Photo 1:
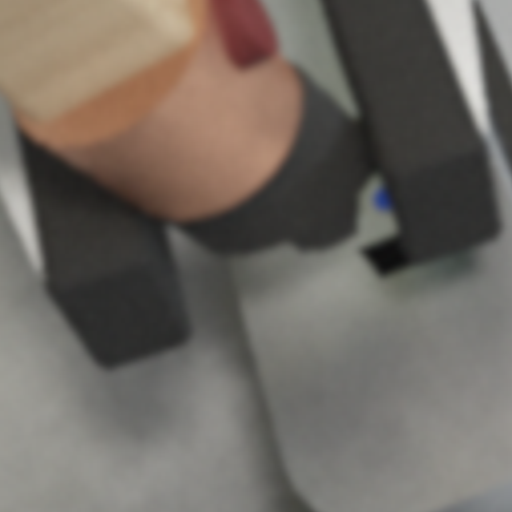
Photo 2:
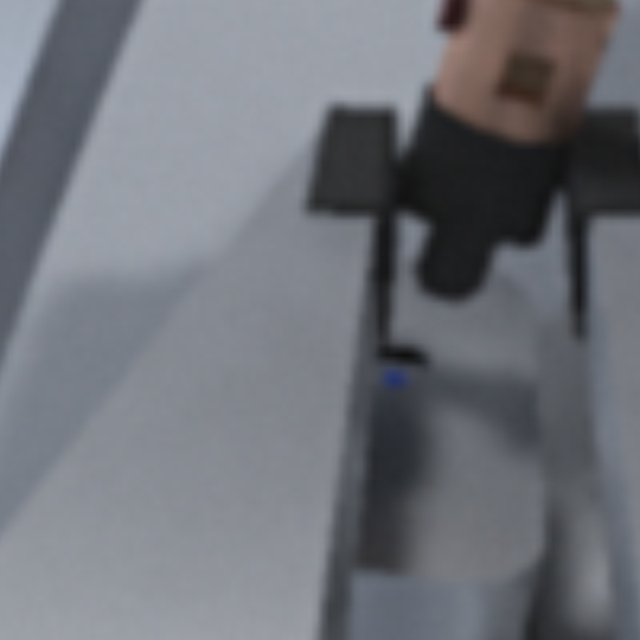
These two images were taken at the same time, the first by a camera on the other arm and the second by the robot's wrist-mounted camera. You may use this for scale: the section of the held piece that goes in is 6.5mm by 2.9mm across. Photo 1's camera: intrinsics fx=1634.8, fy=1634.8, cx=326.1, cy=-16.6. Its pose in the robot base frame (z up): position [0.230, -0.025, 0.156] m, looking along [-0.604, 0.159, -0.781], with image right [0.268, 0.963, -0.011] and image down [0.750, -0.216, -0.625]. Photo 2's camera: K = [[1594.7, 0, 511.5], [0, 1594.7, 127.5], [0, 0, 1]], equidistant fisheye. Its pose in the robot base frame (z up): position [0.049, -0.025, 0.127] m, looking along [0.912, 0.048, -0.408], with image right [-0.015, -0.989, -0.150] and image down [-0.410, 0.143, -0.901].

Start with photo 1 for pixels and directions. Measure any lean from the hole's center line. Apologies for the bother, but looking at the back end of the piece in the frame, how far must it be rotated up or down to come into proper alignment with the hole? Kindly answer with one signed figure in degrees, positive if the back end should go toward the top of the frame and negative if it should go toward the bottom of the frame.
+3.2°
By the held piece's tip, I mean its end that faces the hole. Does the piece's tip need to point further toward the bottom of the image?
Yes
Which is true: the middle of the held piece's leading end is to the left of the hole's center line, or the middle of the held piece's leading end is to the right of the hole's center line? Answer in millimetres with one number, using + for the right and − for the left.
-3
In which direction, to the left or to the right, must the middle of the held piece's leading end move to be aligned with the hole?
Right
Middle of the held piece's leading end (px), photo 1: (340, 233)
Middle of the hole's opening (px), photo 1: (404, 249)
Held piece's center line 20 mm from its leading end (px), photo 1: (200, 122)
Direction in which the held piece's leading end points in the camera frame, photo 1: [0.43, 0.45, 0.78]
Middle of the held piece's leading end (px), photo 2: (440, 295)
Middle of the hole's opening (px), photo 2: (397, 353)
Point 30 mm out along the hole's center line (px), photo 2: (441, 52)
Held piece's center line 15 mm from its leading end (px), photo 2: (490, 151)
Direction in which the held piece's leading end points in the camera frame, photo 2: [-0.30, 0.88, 0.37]
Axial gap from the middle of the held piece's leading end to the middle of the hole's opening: 7 mm
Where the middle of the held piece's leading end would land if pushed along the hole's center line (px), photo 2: (431, 356)
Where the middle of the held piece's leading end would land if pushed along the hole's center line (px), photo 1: (366, 269)
